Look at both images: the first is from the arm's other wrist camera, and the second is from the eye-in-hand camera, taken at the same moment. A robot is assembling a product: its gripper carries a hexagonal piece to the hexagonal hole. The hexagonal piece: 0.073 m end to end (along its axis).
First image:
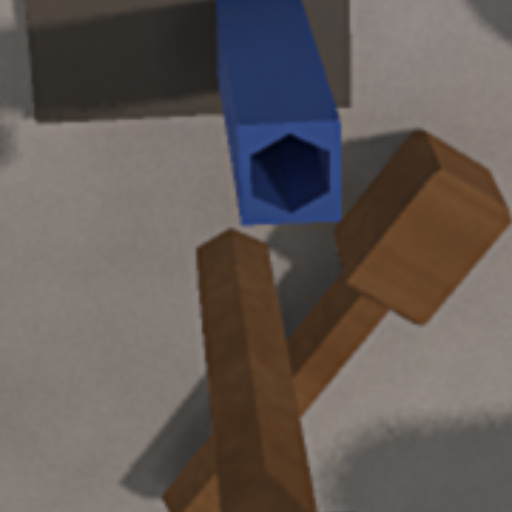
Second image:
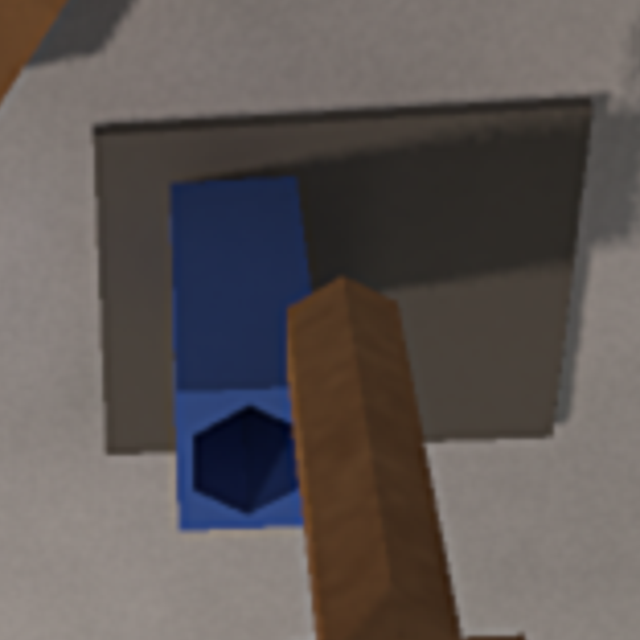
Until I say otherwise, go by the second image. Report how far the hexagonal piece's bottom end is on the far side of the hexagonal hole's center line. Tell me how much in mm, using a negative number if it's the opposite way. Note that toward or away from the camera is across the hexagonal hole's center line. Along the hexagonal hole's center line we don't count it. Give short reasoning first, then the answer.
The second image: leading end at [341, 332], hexagonal hole at [248, 460]
The first image: leading end at [232, 262], hexagonal hole at [290, 173]
Let g be the gap along the axis, d the offset away from the second image's camera, and s the offset to the right in the second image
s ≈ 8.5 mm
In the second image it looks -9.3 mm out along the axis: 0.52 g + 0.85 d - 0.04 s = -9.3
In the first image it looks 8.8 mm out along the axis: 0.49 g - 0.87 d - 0.06 s = 8.8
Solving: g = 0.1 mm, d = -10.6 mm
Answer: -10.6
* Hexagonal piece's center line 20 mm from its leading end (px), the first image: [246, 362]
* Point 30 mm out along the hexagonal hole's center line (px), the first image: [324, 321]
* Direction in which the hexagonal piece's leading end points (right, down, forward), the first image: [0.00, -0.34, 0.94]
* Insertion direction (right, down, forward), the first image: [0.00, -0.34, 0.94]
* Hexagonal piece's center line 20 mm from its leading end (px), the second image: [360, 463]
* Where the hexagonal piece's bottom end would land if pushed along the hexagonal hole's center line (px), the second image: [341, 331]
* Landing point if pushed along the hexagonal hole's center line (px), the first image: [232, 261]
